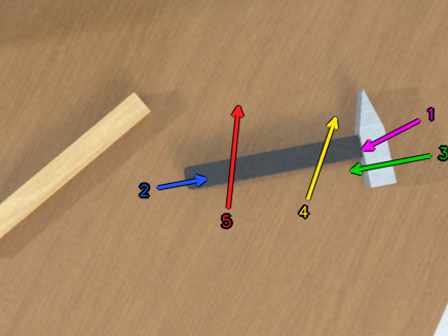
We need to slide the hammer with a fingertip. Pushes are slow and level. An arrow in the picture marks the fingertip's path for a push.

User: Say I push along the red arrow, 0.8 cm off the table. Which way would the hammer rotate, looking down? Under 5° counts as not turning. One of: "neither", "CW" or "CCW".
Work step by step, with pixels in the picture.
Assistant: The push goes from [228, 207] to [238, 107].
In the picture, it goes mostly up.
The center of mass is at [361, 149].
The push's line passes left of the center of mass.
Pushing up, left of the center of mass, turns it clockwise.
Answer: CW
